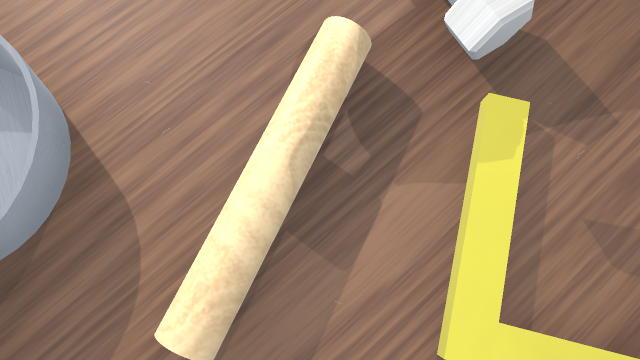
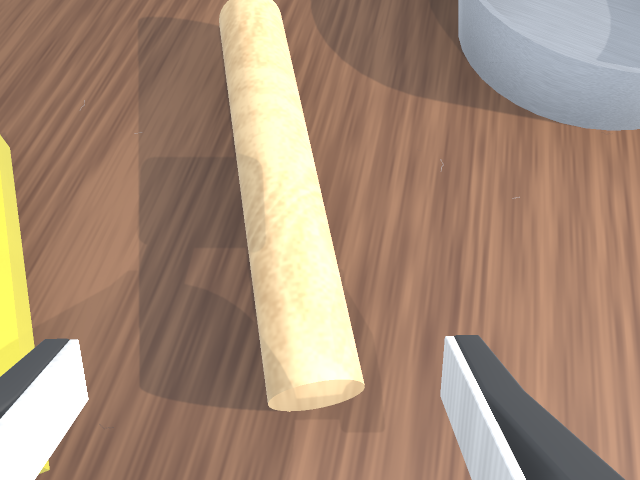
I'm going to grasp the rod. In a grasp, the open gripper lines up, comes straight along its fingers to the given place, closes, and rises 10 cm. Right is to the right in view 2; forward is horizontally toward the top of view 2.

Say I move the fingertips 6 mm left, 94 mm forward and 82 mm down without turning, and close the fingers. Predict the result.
It's held firmly, and lifts cleanly.

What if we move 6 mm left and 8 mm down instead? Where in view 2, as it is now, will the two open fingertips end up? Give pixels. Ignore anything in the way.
[69, 382] and [403, 378]

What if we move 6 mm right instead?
[118, 369] and [475, 366]

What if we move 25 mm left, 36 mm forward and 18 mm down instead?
[45, 249] and [312, 247]
